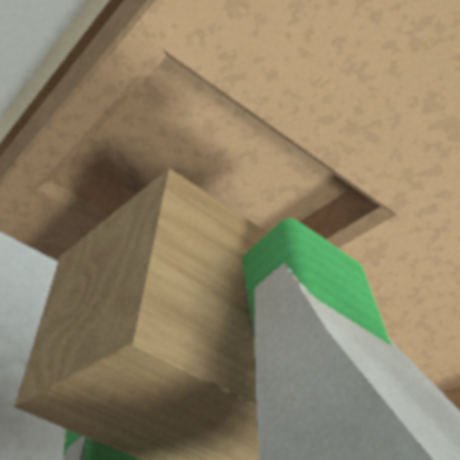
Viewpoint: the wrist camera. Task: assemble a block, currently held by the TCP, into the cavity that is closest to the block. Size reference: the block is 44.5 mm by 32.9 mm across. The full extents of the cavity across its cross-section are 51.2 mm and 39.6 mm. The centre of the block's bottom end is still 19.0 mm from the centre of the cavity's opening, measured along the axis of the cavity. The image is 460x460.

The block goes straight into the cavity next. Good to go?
Yes. It's lined up and straight, so push it straight in.
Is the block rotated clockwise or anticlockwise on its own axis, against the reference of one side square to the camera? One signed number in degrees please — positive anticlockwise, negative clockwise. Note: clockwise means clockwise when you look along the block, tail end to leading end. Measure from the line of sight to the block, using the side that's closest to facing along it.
-36
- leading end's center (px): (212, 276)
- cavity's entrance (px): (209, 200)
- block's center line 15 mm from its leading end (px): (201, 351)
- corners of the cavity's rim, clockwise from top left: (165, 63), (381, 214), (241, 296), (48, 187)
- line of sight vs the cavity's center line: 47°
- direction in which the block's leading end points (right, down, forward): [0.17, -0.80, 0.57]
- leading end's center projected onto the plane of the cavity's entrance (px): (221, 197)
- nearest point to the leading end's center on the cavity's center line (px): (199, 279)
